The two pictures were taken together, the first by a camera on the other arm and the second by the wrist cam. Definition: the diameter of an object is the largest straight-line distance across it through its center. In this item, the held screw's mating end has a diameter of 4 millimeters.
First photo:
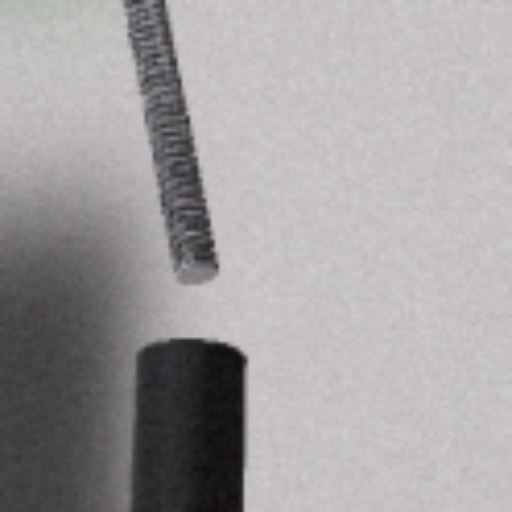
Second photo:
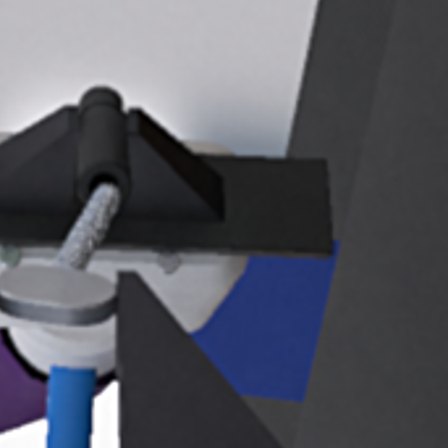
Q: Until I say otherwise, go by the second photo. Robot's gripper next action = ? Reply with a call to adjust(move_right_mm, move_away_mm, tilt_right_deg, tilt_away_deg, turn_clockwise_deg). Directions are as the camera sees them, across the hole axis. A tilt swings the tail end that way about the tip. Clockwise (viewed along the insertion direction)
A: adjust(-0.4, 1.8, 11, 10, 0)
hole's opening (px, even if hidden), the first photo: (191, 352)
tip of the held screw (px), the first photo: (197, 275)
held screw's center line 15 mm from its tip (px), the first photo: (167, 123)
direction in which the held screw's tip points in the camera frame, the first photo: [0.20, 0.84, -0.50]
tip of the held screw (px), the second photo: (107, 196)
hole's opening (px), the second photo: (104, 186)
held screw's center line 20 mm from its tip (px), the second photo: (81, 244)
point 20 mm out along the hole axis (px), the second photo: (106, 252)
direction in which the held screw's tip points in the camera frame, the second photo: [0.17, -0.11, 0.98]
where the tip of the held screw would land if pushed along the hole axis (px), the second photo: (106, 175)
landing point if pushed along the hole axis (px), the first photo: (194, 358)

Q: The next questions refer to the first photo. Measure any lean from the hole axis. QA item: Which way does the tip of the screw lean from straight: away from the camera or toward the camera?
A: The tip leans 8° toward the camera.

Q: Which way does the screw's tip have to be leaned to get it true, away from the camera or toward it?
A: Away
